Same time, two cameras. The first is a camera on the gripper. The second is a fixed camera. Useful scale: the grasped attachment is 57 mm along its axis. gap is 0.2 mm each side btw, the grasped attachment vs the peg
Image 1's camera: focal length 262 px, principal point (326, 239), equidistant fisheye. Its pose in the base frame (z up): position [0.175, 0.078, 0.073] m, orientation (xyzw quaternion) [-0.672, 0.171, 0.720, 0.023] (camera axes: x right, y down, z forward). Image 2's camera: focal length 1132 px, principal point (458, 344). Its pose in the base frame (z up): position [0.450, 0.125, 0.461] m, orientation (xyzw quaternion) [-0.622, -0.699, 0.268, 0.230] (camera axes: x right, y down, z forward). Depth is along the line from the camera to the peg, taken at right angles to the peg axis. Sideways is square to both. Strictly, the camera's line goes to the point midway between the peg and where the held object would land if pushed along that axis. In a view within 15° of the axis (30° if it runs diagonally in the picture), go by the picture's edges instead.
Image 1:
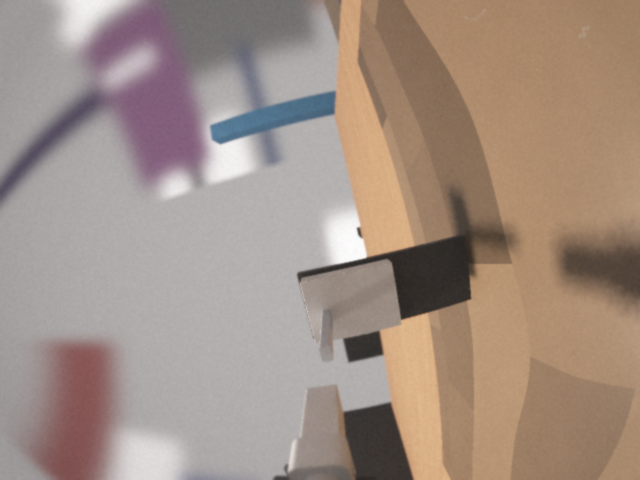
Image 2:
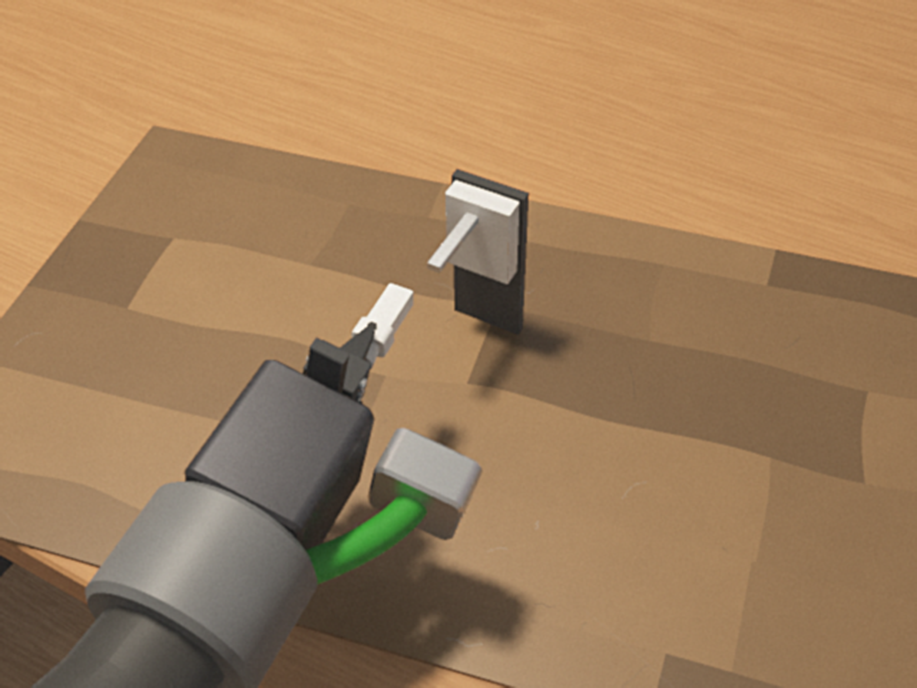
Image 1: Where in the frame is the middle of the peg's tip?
(326, 354)
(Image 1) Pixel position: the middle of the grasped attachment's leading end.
(325, 400)
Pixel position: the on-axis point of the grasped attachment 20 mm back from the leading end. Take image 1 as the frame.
(324, 446)
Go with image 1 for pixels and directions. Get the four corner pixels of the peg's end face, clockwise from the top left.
(318, 347), (329, 345), (333, 360), (322, 362)
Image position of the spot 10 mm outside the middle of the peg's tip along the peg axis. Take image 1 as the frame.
(325, 368)
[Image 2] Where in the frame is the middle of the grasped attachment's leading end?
(401, 293)
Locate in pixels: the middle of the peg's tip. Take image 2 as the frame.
(433, 268)
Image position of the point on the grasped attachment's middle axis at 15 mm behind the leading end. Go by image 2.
(387, 316)
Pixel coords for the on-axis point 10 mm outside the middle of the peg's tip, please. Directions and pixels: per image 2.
(423, 281)
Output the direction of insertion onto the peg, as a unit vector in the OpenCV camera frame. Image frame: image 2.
[0.47, -0.67, 0.58]
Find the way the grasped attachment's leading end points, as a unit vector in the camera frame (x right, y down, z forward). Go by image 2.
[0.42, -0.70, 0.58]
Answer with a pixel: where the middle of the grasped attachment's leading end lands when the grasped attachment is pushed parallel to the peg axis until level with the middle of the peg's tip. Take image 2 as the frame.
(425, 263)
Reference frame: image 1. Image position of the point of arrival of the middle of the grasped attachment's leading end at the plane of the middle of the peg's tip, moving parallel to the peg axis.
(326, 364)
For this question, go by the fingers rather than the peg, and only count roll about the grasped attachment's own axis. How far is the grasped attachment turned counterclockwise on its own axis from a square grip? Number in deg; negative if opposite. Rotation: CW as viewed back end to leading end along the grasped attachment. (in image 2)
+12
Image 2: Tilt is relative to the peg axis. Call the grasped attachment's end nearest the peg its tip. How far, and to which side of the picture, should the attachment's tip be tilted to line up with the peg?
4° to the right
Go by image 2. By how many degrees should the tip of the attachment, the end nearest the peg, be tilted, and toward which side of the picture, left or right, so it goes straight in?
4° to the right
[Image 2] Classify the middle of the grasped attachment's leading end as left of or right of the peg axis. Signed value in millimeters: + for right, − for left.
-4
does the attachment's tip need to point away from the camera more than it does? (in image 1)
no
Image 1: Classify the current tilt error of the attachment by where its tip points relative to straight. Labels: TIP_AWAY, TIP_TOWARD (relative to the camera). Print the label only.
TIP_AWAY
